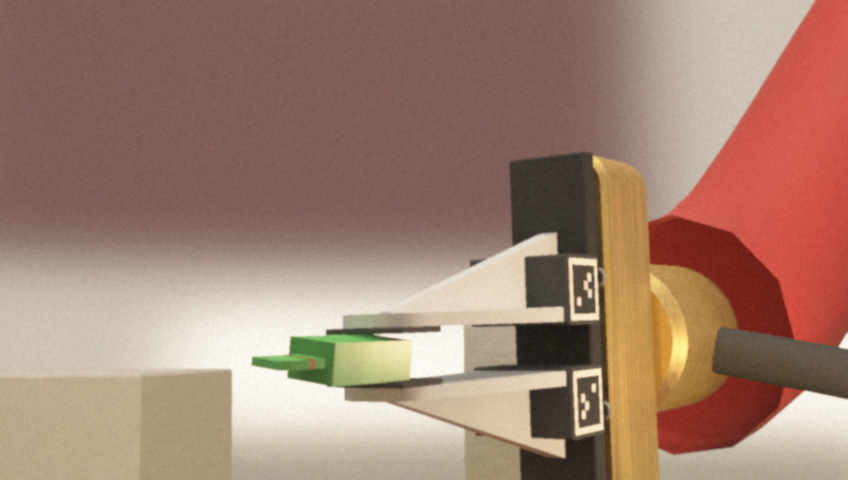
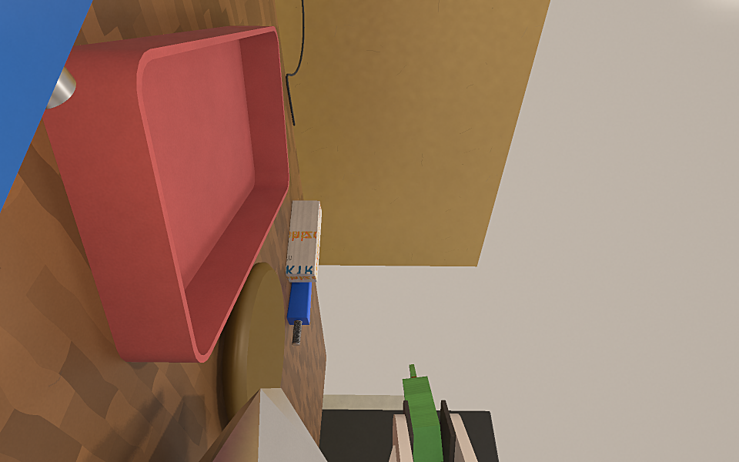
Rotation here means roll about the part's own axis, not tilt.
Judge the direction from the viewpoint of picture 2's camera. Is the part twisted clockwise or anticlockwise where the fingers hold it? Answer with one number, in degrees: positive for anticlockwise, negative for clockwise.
+7
